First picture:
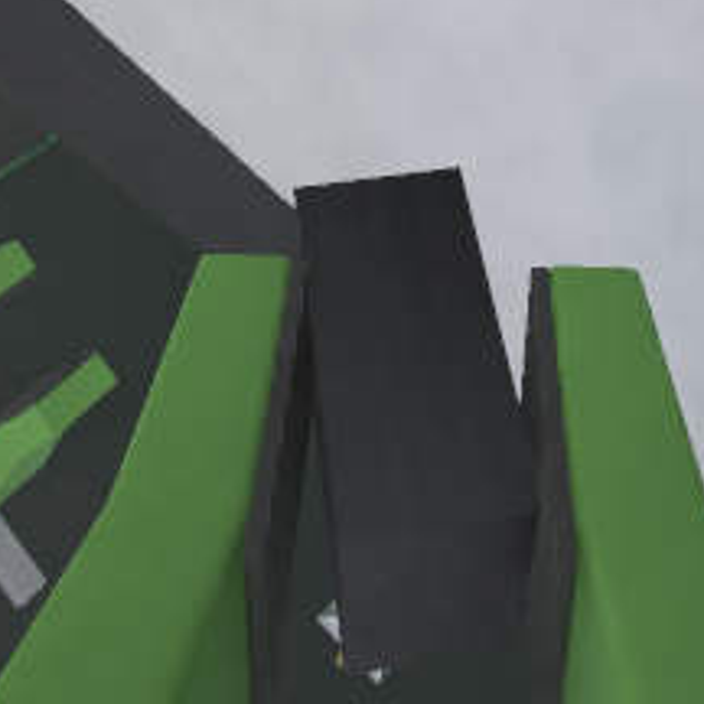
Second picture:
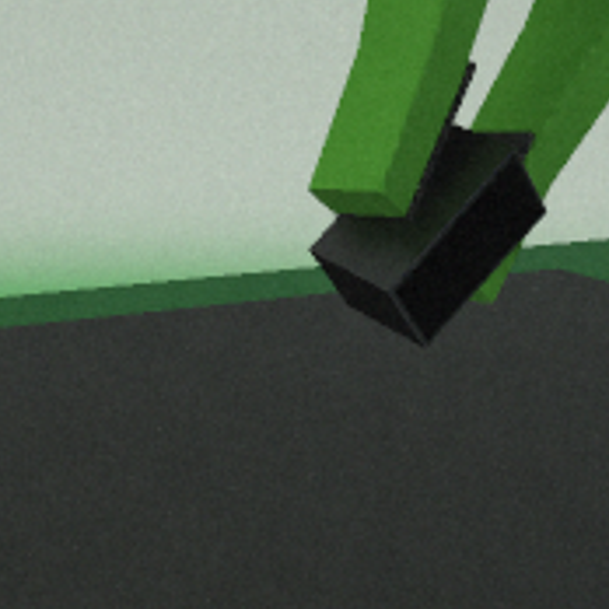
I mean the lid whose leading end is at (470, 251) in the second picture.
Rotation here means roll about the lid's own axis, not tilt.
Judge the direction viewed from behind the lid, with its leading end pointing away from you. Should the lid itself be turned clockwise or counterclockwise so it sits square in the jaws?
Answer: clockwise
